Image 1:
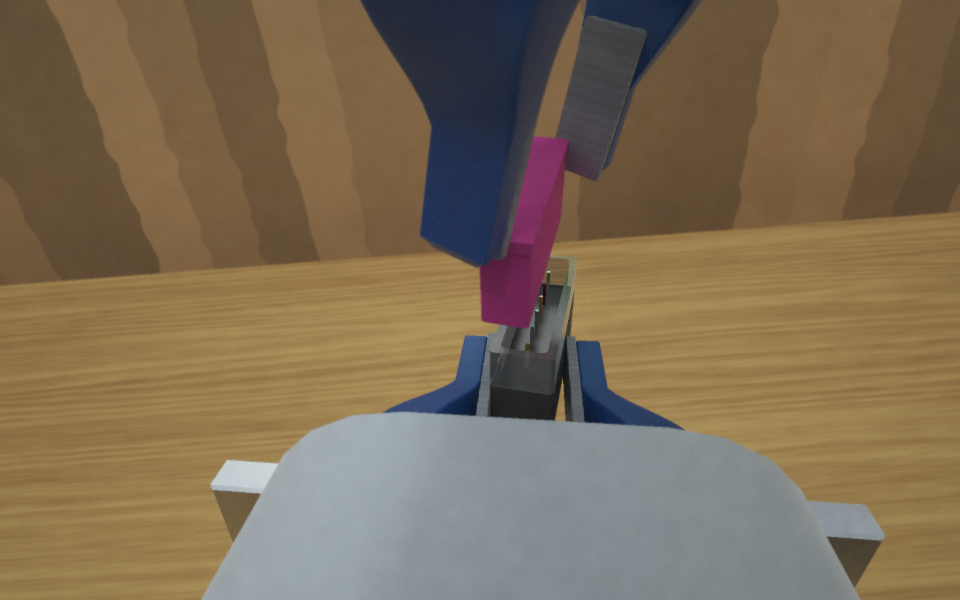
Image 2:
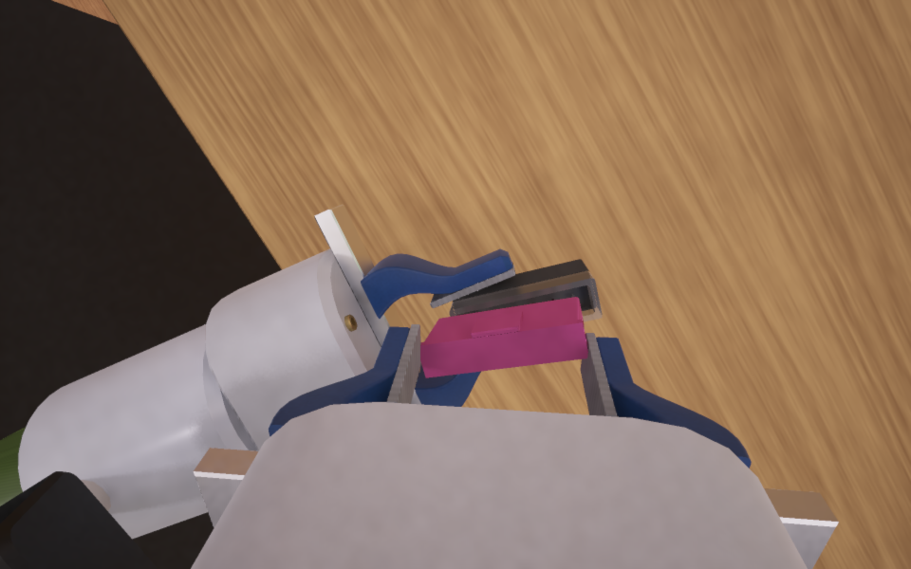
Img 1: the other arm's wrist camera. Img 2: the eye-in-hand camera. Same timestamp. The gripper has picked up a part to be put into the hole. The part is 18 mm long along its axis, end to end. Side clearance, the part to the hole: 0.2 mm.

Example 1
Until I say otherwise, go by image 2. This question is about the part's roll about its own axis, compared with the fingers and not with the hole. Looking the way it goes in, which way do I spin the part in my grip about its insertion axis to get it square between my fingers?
Clockwise
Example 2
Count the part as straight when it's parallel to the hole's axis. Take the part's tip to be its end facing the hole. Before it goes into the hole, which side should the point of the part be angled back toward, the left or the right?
It should be angled back toward the left.
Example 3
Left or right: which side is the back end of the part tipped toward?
Left
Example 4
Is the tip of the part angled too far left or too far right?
Too far right
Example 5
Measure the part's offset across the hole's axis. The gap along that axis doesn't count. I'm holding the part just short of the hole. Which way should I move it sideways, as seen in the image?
Right.
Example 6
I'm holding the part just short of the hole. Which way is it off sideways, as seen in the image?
Left.
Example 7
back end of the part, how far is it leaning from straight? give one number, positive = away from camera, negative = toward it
+3°
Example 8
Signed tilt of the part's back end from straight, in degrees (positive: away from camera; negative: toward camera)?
+3°
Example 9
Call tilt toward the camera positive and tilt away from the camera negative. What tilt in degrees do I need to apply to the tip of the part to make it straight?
-3°
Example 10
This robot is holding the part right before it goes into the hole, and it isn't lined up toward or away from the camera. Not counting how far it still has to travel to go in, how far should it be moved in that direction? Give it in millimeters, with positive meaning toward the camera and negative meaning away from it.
-2 mm
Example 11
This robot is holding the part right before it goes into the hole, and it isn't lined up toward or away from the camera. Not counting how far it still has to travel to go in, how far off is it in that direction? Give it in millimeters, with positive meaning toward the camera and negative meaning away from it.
+2 mm
